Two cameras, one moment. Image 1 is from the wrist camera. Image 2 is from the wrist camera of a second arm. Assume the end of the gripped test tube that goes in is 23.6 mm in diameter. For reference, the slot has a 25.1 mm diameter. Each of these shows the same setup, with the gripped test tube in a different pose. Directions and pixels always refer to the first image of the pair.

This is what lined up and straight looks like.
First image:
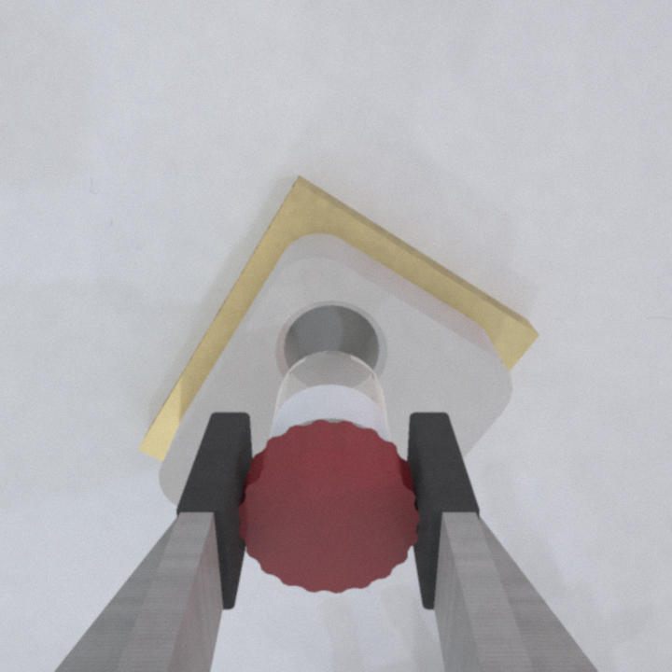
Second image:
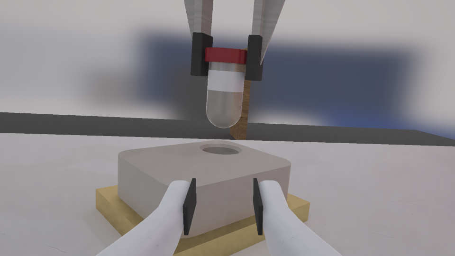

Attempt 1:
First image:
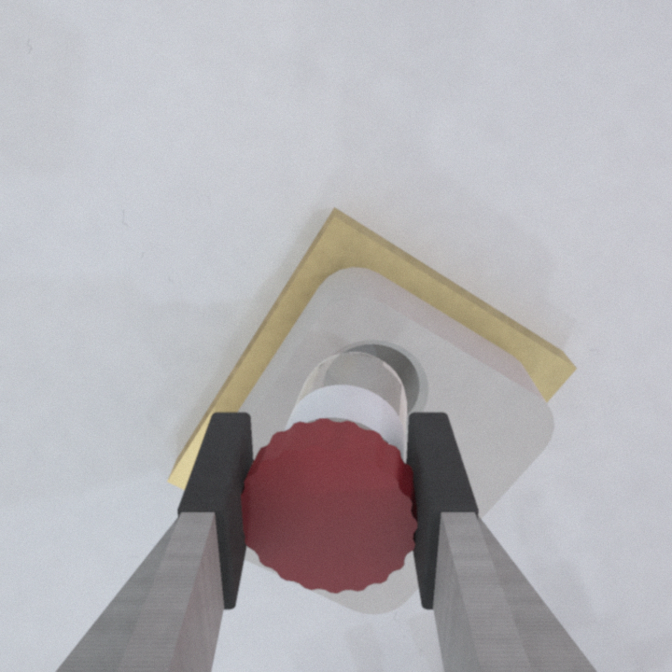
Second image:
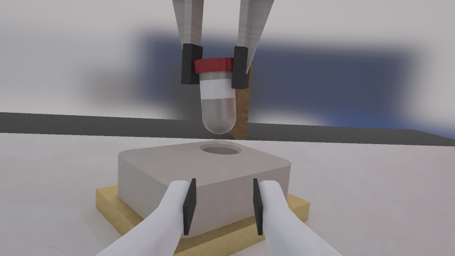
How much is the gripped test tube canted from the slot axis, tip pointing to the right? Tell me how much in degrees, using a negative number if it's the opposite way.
8.1
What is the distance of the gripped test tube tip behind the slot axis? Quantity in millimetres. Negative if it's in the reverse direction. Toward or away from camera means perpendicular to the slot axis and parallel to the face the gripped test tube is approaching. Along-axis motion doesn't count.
-8.1
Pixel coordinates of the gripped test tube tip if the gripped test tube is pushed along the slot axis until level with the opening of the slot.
(357, 364)

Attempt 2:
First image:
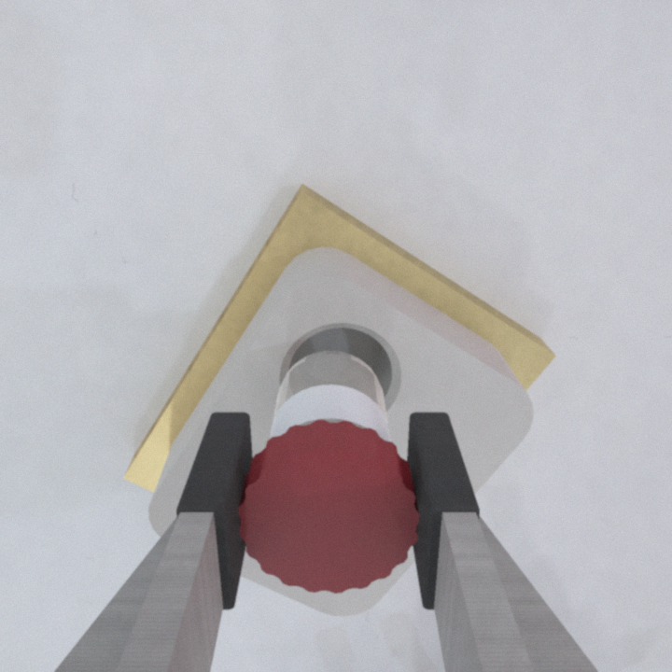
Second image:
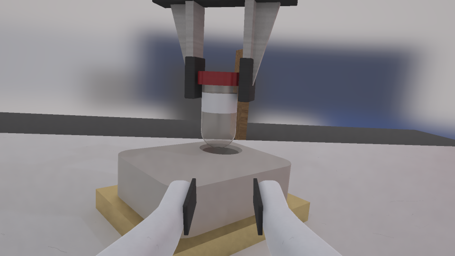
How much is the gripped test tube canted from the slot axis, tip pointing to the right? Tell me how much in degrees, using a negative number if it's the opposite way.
2.1
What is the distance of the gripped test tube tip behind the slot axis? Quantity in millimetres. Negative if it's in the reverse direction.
-0.4
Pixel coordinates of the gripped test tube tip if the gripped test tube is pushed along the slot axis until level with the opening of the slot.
(331, 378)

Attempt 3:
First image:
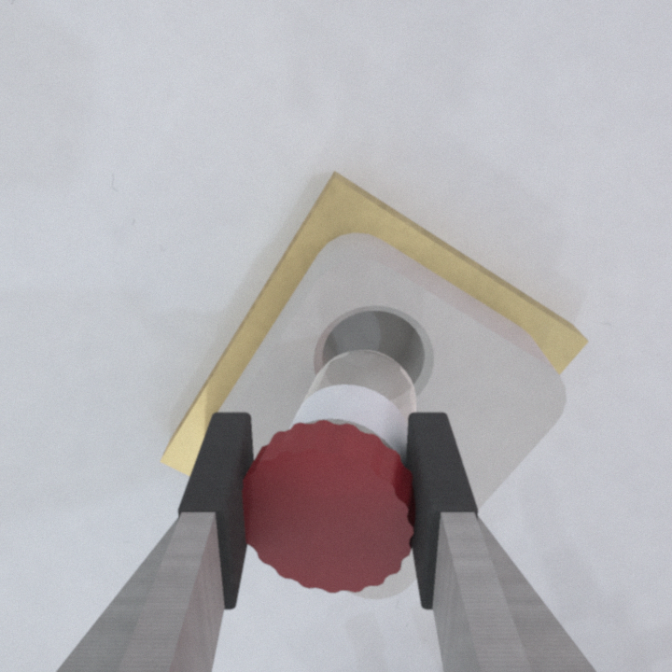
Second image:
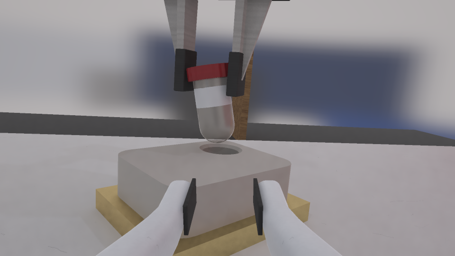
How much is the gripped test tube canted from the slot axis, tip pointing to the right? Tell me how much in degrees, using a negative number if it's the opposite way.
11.9
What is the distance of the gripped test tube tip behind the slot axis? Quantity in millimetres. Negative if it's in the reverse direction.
1.9
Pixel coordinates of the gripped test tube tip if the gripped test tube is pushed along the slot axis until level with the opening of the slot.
(369, 369)

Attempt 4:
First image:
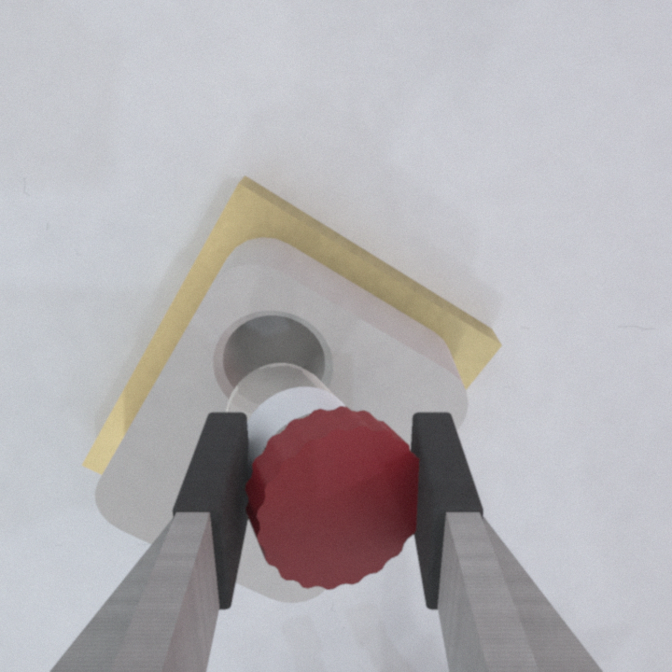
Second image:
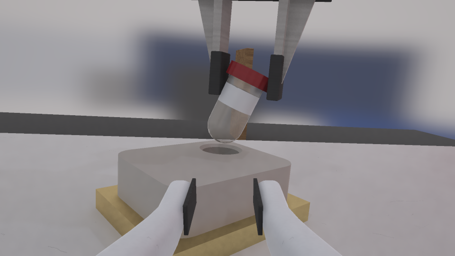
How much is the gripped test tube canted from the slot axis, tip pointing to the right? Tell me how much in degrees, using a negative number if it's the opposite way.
-18.6
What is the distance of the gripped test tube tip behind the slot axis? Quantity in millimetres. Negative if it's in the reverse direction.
5.2
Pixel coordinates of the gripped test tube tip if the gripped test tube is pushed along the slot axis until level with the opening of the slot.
(269, 385)
